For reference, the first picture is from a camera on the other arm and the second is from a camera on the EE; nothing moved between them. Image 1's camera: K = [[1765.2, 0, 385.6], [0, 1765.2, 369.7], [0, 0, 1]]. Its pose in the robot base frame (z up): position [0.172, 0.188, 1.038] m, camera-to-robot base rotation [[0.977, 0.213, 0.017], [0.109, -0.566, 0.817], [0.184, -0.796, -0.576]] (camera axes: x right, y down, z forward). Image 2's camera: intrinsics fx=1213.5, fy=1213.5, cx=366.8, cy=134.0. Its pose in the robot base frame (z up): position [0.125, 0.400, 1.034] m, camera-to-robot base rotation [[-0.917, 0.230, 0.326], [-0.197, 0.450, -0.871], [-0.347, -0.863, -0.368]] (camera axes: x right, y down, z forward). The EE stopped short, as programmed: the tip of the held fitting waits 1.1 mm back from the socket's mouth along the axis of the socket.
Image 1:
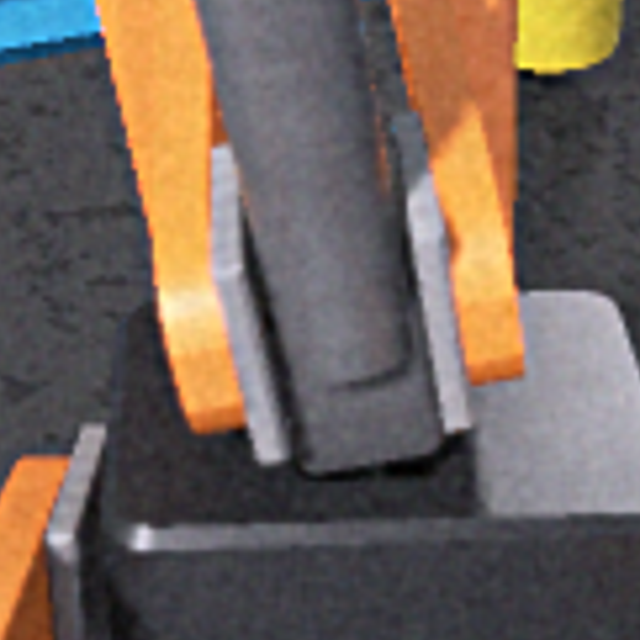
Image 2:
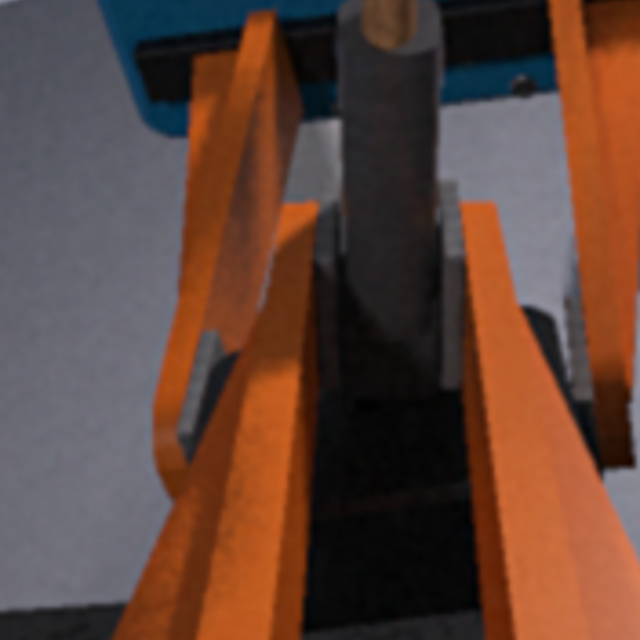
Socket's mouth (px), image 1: (368, 432)
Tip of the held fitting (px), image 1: (368, 420)
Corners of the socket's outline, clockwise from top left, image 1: (290, 390), (436, 386), (452, 477), (295, 482)
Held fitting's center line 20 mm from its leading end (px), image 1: (319, 188)
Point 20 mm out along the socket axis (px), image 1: (373, 196)
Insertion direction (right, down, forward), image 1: [-0.02, 0.82, 0.57]
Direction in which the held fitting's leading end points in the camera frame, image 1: [0.16, 0.80, 0.58]
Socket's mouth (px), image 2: (391, 377)
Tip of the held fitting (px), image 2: (390, 370)
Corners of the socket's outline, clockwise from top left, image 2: (344, 355), (438, 340), (443, 401), (341, 416)
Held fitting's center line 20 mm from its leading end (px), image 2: (389, 214)
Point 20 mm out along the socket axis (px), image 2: (357, 226)
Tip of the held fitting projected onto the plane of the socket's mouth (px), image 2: (391, 377)
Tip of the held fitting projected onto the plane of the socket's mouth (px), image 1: (368, 431)

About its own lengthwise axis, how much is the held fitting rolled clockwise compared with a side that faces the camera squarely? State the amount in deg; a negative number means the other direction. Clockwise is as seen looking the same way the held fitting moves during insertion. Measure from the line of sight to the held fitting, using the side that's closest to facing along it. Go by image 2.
0

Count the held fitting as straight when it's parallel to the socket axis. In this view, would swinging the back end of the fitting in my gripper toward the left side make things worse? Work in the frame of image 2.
No
